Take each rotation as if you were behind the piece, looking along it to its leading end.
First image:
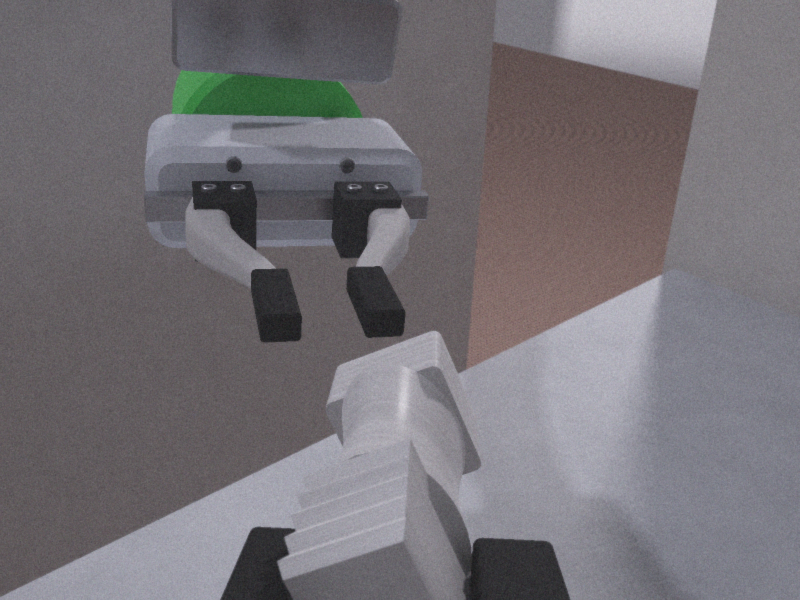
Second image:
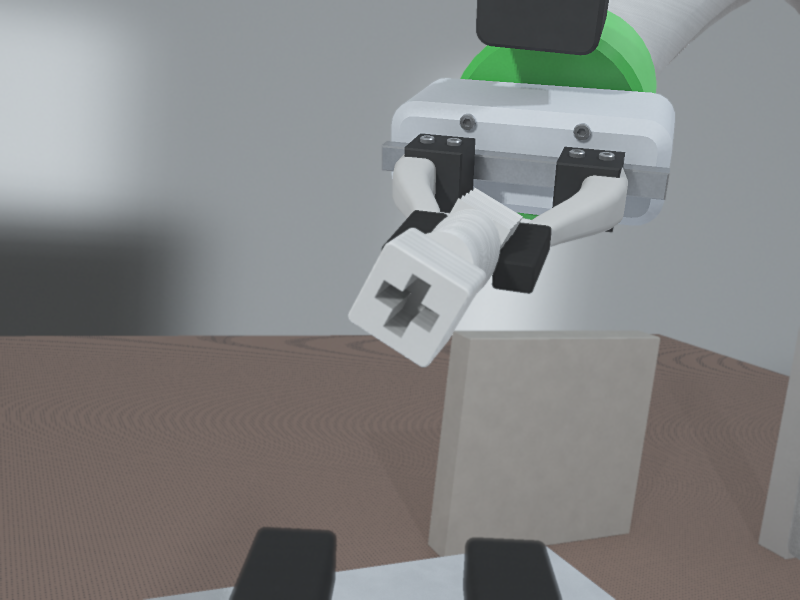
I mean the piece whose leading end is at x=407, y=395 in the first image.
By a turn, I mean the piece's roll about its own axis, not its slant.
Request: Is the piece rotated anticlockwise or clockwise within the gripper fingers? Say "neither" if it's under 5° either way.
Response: anticlockwise
